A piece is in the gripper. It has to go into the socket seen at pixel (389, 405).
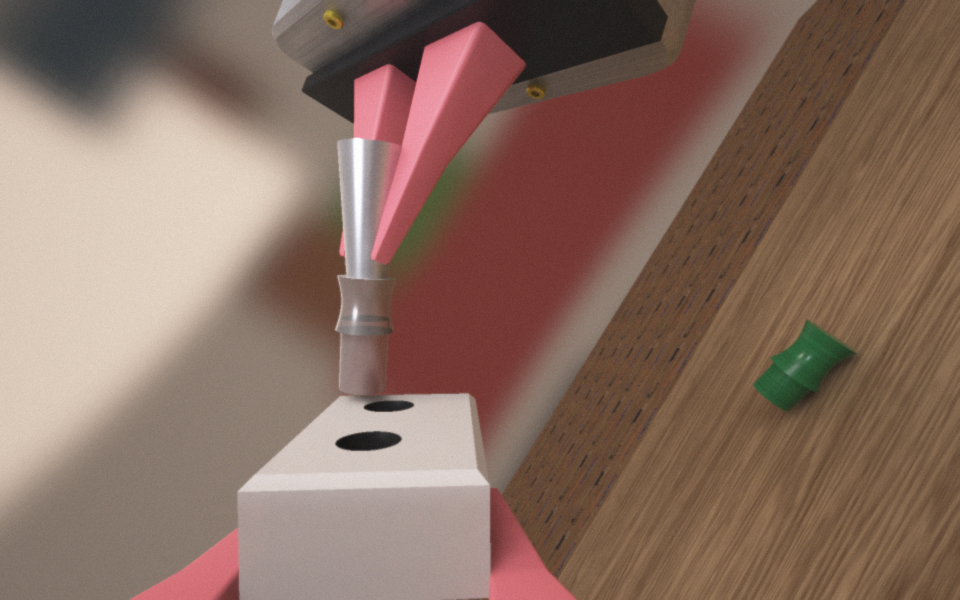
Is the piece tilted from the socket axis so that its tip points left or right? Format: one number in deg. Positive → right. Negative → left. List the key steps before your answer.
Tip at (362, 388)
50 mm back along its center line: (371, 185)
If it were straight, that would be at (359, 187)
The difference has a component of 11.6 px right
At about 4.21 px/mm, that's 11.6 / 4.21 = 2.8 mm
Its rear end leans asin(2.8 / 50) = 3° that way, so its tip points left
So: -3
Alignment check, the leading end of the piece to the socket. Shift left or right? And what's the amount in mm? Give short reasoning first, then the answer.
Tip at (362, 388), socket at (389, 405)
Gap along the axis ≈ 2.6 mm
Pushed straight in, it lands at (362, 398)
Its miss has a component of 26.3 px left
Scale that way ≈ 4.22 px/mm
Offset = 26.3 / 4.22 = 6.2 mm
So: right, 6.2 mm
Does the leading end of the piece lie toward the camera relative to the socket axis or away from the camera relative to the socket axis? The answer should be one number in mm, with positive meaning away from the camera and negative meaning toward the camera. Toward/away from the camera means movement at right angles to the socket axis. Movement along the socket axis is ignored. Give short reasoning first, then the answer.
Tip at (362, 388), socket at (389, 405)
Gap along the axis ≈ 2.6 mm
Pushed straight in, it lands at (362, 398)
Its miss has a component of 8.6 px away from the camera
Scale that way ≈ 0.92 px/mm
Offset = 8.6 / 0.92 = 9.3 mm
So: 9.3
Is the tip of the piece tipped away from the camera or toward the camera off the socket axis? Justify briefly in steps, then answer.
If it were straight, the piece would be seen about 79° from end-on
It's seen about 73° from end-on
Its rear end leans 79 - 73 = 6° toward the camera, so its tip points away from the camera
So: away
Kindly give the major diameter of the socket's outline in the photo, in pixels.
51 px
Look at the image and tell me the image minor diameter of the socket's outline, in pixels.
12 px
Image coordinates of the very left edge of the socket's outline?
(363, 407)
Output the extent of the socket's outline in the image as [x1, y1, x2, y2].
[363, 400, 414, 412]
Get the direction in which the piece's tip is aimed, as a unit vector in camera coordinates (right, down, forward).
[-0.07, 0.99, 0.11]
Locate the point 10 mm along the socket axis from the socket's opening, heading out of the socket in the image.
(388, 363)
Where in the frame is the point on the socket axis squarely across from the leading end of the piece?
(388, 394)
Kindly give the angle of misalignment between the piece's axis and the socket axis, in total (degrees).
6 degrees
